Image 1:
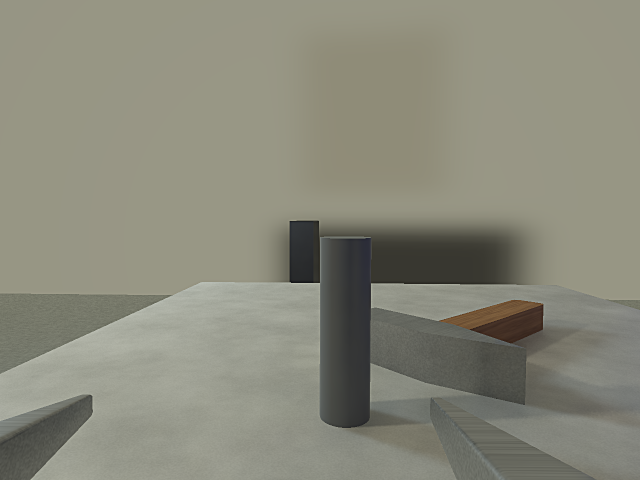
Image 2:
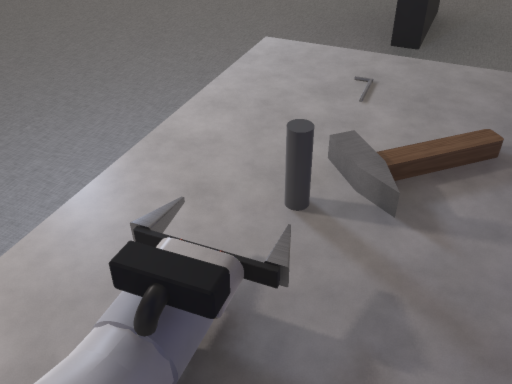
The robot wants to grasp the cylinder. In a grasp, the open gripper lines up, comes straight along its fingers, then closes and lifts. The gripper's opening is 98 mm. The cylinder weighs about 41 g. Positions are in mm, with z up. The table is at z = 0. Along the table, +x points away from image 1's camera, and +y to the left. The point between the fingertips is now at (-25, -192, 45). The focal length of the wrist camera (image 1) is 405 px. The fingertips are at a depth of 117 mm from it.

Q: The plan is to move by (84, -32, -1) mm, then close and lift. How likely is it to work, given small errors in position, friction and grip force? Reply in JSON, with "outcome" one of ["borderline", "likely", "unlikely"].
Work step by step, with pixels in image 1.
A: Open fingertips: (251, 329) and (448, 330)
Their height above the table: 44 mm
Way in: clear.
The fingers overlap it by 11 mm from their tips.
Width at the pads: 24 mm
Once gripped, the pads press on it about 5° from head-on.
Weight: about 41 g
Center of mass: (345, 327)
The pads can hold that.
Answer: {"outcome": "likely"}

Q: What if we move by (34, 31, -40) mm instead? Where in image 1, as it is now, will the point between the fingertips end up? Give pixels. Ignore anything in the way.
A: (193, 468)

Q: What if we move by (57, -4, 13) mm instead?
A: (289, 316)
